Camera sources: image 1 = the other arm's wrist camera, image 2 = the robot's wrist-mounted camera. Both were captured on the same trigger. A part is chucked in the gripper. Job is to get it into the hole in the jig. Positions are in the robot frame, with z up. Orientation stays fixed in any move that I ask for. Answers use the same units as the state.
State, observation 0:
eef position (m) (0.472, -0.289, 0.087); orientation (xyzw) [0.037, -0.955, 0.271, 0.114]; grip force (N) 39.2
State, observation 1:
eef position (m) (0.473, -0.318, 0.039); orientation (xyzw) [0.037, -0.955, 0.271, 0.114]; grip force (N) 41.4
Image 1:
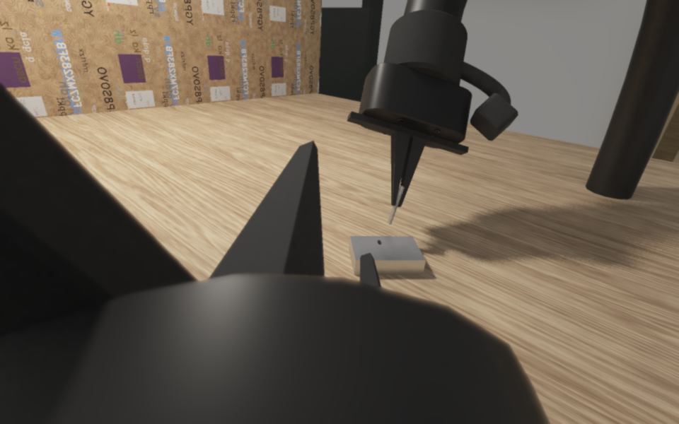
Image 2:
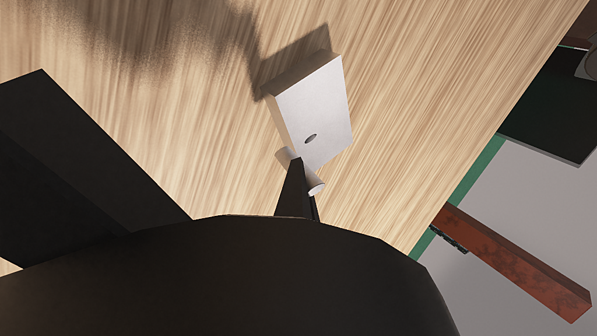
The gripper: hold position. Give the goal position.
(0.473, -0.318, 0.039)
